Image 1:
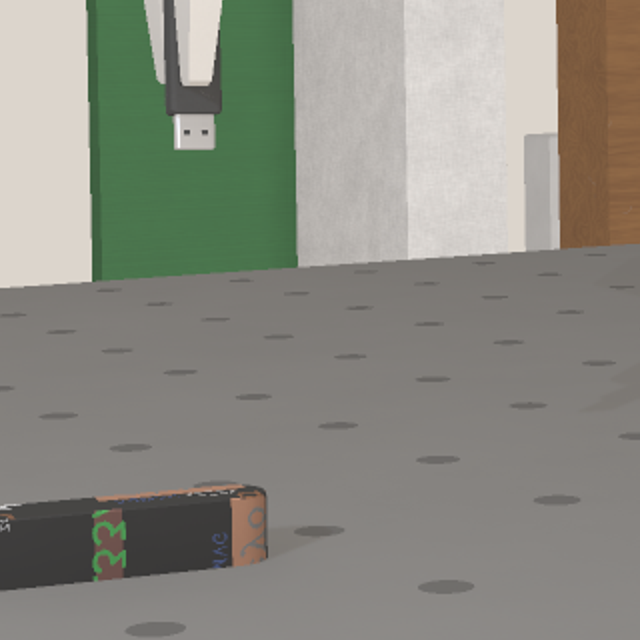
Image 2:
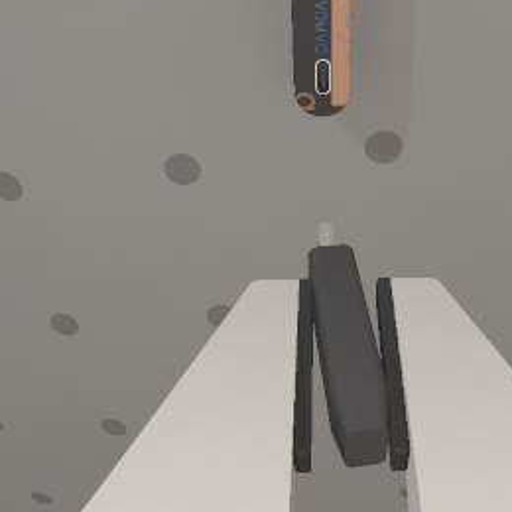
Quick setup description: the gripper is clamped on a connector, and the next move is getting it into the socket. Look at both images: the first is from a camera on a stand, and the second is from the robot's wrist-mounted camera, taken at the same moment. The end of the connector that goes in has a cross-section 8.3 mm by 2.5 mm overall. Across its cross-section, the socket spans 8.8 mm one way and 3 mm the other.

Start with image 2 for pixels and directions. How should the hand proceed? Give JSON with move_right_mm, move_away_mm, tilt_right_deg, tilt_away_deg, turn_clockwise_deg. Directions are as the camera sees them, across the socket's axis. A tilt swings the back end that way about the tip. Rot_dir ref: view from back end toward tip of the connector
{"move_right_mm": 0.0, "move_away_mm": 2.0, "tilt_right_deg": -7, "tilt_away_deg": -2, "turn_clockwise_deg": 0}
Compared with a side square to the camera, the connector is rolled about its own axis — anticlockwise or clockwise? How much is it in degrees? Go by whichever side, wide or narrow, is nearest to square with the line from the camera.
9° clockwise
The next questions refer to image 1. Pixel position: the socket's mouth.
[211, 493]
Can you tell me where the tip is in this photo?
[194, 149]
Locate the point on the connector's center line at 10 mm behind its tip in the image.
[193, 99]
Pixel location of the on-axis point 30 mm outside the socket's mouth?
[208, 344]
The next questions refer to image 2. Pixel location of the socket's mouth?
[323, 77]
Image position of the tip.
[324, 241]
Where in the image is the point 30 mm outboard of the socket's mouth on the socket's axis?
[323, 135]
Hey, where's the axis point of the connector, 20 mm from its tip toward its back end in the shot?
[342, 330]
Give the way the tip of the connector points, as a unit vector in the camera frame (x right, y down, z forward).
[-0.11, -0.48, 0.87]
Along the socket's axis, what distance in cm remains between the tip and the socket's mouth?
6.93 cm
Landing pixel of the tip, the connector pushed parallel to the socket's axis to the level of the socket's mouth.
[323, 69]
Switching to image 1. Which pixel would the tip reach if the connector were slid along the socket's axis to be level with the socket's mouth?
[201, 493]
